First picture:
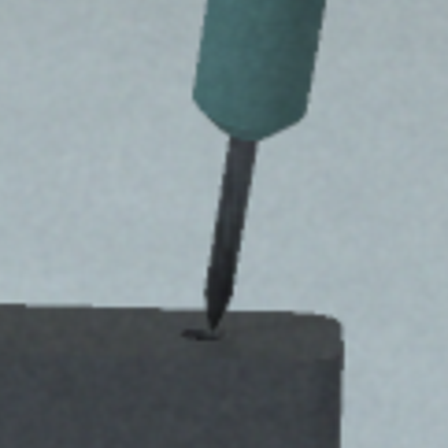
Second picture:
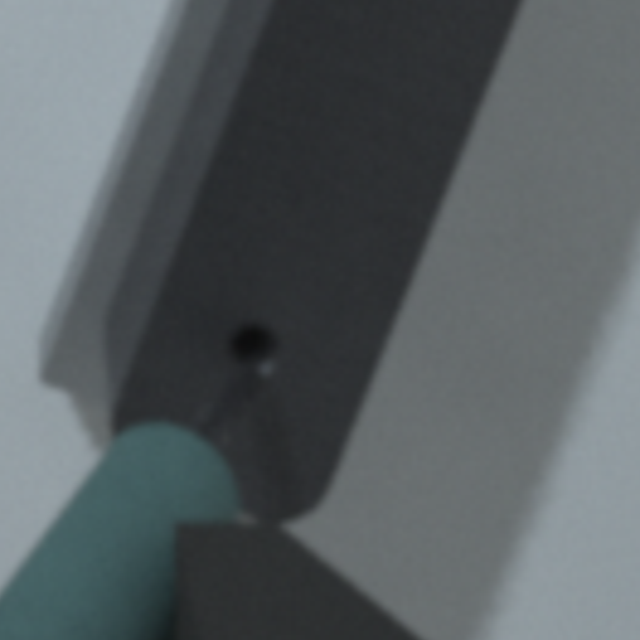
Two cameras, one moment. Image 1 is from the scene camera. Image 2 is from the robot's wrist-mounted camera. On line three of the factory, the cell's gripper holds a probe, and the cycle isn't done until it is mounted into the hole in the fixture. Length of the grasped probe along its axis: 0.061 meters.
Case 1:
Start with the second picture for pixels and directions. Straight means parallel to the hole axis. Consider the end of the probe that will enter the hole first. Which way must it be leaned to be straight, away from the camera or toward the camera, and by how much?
Toward the camera, 5.8°
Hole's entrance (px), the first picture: (204, 334)
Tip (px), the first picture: (212, 330)
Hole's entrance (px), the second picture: (253, 349)
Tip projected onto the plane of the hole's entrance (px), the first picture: (212, 333)
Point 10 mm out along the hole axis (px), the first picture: (207, 203)
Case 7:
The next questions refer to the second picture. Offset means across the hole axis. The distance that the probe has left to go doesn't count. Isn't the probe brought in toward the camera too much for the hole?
No
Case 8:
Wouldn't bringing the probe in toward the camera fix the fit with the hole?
Yes
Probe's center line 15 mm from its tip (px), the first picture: (240, 159)
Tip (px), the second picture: (255, 361)
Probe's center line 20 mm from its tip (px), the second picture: (166, 500)
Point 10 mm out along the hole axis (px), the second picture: (272, 418)
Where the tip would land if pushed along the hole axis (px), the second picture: (255, 359)
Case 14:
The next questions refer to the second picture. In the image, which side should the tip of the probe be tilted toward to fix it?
Left
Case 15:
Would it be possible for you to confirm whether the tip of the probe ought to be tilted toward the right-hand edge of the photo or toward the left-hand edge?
It ought to be tilted toward the left-hand edge.
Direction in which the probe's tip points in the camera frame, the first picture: [-0.12, 0.80, 0.59]
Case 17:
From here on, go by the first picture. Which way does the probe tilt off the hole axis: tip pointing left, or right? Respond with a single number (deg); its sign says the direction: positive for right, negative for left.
-6.5
